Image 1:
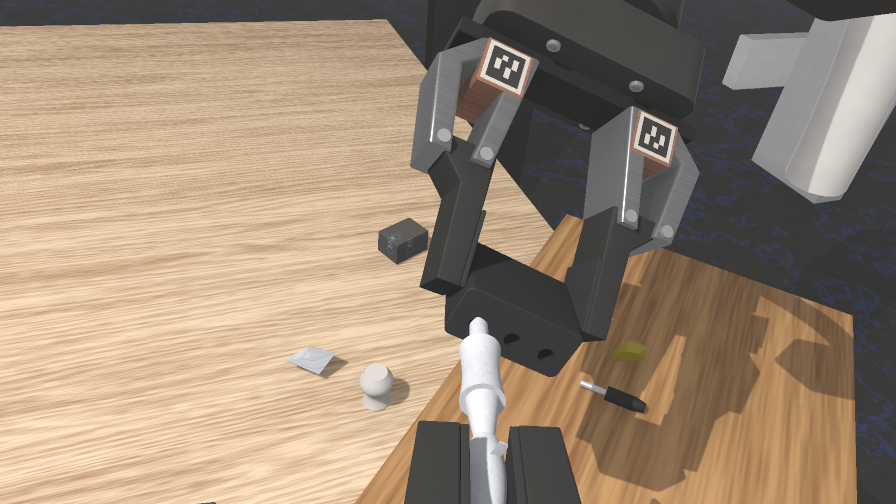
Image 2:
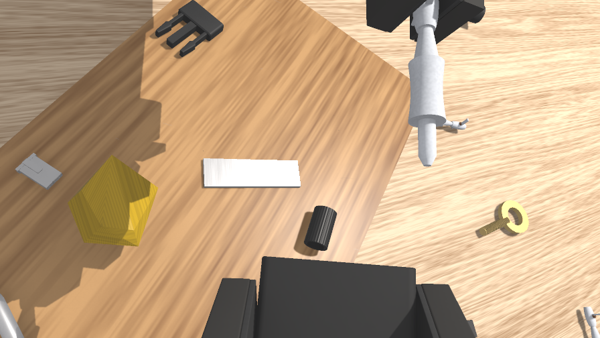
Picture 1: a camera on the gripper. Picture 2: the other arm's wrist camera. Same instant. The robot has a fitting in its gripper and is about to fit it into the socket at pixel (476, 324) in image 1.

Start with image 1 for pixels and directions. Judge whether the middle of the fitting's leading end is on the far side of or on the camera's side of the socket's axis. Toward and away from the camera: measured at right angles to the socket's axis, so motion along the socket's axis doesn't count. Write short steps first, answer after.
Image 1: tip at [478, 320], socket at [476, 324]
Image 2: tip at [427, 165], socket at [378, 266]
Let g be the gap along the axis, d the offset away from image 1's camera, and s the offset to the right in image 1
s ≈ 0.5 mm
In image 1 it looks -1.2 mm out along the axis: 0.58 g + 0.82 d = -1.2
In image 2 it looks 26.6 mm out along the axis: 1.0 g - 0.02 d + 0.02 s = 26.6
Solving: g = 26.2 mm, d = -20.0 mm
Answer: Camera's side
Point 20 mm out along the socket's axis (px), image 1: [478, 366]
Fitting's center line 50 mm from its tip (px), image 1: [486, 480]
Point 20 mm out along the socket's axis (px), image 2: [379, 198]
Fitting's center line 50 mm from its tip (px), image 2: [425, 3]
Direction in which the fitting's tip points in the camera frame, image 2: [-0.07, 0.96, -0.26]
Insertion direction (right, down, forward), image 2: [-0.08, 0.96, -0.26]
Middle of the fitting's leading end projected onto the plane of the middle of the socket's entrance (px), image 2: [428, 268]
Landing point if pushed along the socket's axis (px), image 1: [476, 269]

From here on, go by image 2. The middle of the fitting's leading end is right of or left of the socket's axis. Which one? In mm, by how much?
Right, 12.9 mm

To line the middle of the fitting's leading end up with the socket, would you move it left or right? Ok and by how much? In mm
Left, 12.9 mm
